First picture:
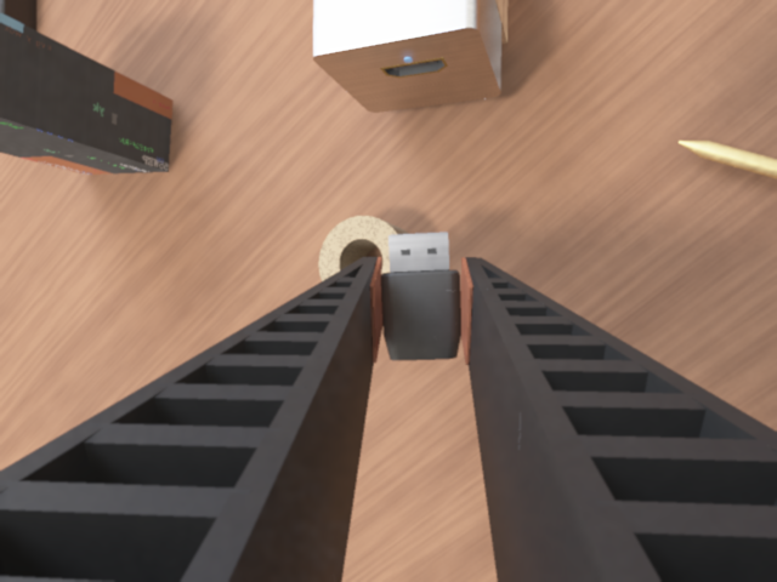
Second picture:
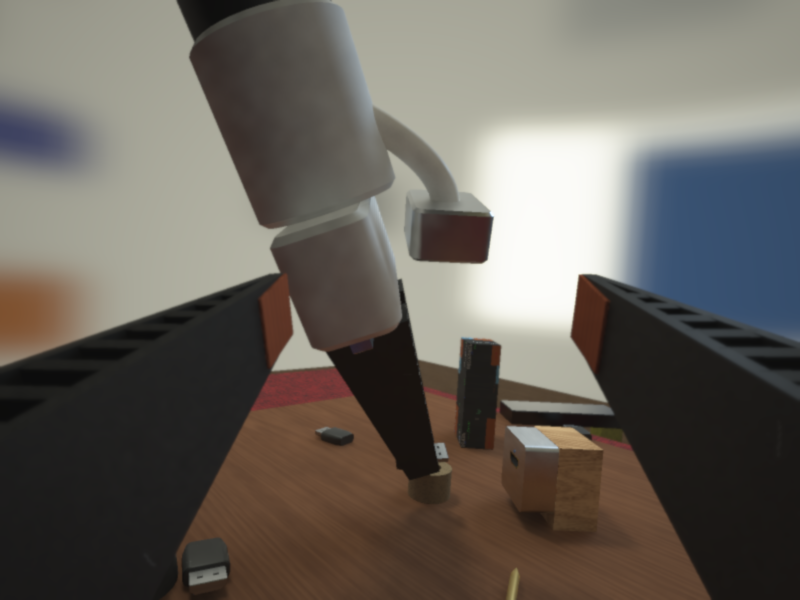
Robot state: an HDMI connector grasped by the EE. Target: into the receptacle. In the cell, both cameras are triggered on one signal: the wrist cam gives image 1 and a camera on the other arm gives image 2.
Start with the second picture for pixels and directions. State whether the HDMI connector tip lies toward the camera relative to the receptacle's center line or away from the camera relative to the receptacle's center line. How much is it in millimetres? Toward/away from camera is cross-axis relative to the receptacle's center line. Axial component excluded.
Toward, 3.0 mm

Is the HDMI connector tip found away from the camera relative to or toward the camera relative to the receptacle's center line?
Toward

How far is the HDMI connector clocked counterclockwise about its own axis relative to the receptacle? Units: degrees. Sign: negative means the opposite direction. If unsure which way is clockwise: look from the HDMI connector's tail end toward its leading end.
-17

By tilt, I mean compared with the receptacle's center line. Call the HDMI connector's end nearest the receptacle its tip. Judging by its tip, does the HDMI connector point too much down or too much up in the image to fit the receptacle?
up

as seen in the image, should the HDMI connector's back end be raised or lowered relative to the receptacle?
it should be raised.

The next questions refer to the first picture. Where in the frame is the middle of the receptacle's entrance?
(415, 69)

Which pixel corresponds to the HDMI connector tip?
(418, 233)

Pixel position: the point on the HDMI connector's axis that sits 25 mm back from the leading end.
(422, 337)

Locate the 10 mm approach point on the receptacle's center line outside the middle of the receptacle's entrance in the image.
(414, 108)

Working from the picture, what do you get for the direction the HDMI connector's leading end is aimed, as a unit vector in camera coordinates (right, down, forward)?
[-0.05, -1.00, -0.07]

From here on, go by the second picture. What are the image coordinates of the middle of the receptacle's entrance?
(514, 460)

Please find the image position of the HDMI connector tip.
(446, 453)

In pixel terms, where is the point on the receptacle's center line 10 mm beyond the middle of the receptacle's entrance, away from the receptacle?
(497, 459)

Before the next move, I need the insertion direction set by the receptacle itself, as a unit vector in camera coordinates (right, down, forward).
[1.00, 0.06, 0.06]

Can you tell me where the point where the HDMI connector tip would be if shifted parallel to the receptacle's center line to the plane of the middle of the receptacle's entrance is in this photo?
(515, 456)

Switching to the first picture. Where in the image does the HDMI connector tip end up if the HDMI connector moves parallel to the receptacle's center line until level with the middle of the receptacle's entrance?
(419, 62)
